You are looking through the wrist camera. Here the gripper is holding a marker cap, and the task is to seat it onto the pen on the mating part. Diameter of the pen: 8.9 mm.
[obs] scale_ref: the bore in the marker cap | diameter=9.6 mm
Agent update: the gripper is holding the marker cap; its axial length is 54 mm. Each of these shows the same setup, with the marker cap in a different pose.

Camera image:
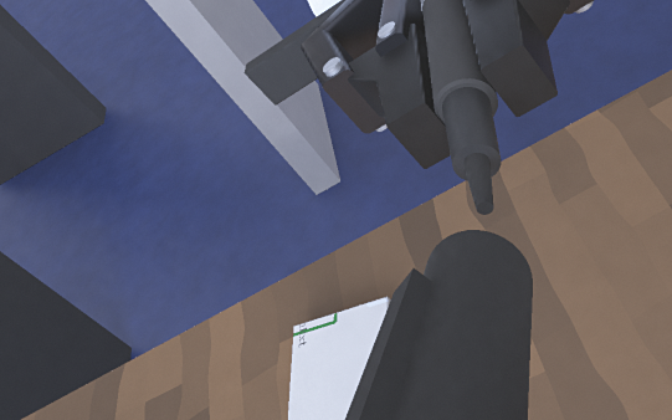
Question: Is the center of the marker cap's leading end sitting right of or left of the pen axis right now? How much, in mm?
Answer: Left, 2.4 mm

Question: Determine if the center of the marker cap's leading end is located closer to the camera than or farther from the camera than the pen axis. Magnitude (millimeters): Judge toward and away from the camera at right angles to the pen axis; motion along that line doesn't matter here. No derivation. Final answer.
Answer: Closer, 9.4 mm

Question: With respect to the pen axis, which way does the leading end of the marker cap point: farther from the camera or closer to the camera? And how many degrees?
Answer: Farther, 21°

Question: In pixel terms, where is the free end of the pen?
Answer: (484, 208)

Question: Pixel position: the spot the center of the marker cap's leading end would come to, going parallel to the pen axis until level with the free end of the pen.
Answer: (460, 163)

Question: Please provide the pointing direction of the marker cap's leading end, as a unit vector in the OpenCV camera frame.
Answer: [0.25, -0.19, 0.95]

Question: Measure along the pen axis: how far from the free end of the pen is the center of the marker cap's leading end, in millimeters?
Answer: 21.7 mm

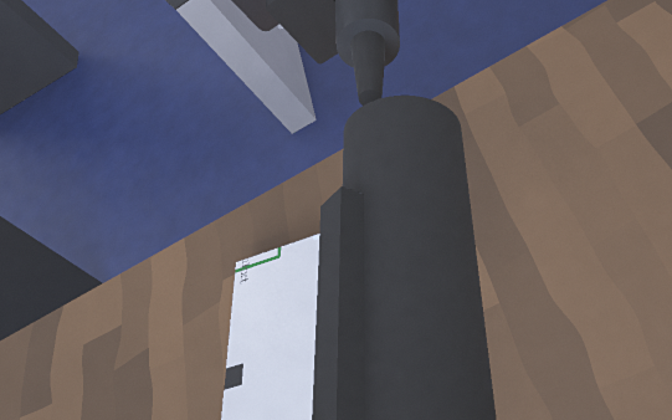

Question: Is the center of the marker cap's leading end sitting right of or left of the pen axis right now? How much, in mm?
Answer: Right, 3.3 mm

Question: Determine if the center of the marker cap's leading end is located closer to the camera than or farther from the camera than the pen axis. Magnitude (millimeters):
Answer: Farther, 1.4 mm

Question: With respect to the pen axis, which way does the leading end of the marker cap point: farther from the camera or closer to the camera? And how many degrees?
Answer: Closer, 10°

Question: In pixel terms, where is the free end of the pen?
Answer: (370, 98)

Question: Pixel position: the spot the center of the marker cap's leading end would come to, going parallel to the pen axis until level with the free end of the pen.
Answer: (399, 106)

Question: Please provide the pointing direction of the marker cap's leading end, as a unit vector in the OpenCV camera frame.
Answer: [0.01, -0.71, 0.70]

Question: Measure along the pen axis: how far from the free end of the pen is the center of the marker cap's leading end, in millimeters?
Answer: 4.3 mm

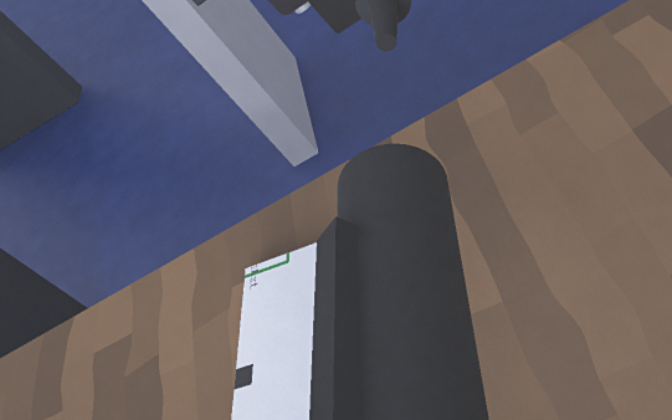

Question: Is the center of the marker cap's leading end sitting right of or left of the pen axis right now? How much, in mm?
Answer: Left, 0.6 mm

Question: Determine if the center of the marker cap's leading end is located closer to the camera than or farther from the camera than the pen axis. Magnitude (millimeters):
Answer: Farther, 8.6 mm

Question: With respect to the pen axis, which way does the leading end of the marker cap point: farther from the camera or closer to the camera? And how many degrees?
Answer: 0°

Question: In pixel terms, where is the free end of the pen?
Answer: (386, 42)

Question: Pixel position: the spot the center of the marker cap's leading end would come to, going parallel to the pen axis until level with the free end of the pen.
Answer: (386, 96)

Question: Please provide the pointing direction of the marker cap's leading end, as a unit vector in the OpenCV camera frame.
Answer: [-0.01, -0.52, 0.85]

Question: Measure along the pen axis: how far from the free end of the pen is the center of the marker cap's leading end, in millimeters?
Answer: 17.6 mm

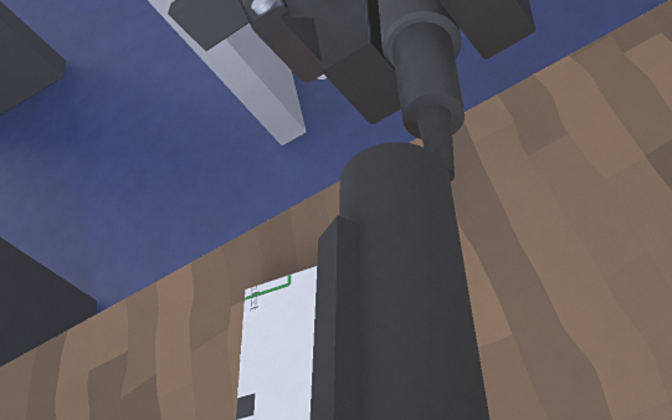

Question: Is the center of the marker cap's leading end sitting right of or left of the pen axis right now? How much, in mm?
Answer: Left, 5.8 mm

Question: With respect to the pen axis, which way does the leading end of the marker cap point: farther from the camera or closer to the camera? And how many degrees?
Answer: Farther, 2°

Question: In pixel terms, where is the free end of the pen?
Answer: (443, 176)

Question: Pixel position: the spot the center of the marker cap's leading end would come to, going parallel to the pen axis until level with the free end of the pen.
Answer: (394, 180)

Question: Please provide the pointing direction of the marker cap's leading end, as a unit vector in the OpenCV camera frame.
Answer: [0.00, -0.53, 0.85]

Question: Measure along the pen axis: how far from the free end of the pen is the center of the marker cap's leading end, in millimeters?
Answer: 0.4 mm

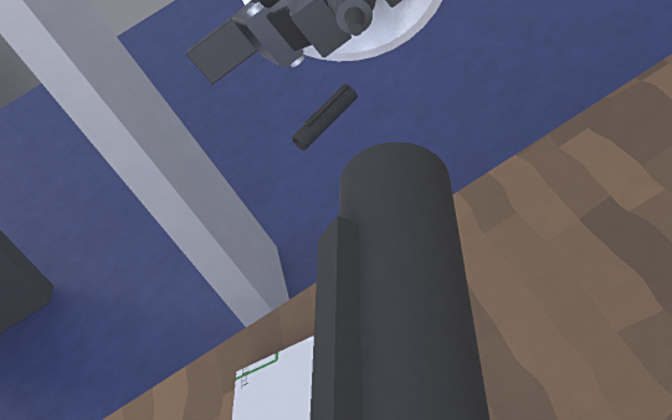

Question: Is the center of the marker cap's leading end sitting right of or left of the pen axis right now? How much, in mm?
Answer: Right, 1.9 mm

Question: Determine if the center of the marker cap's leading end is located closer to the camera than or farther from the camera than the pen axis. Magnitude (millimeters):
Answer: Closer, 0.4 mm

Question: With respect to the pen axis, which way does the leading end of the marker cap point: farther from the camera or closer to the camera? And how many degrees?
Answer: Closer, 15°

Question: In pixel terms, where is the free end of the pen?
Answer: (356, 29)

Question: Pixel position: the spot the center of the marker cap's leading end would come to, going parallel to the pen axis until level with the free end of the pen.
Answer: (365, 26)

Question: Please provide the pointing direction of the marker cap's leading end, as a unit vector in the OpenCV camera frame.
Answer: [0.00, -0.53, 0.85]

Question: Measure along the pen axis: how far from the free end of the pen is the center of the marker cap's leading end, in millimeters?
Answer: 68.0 mm
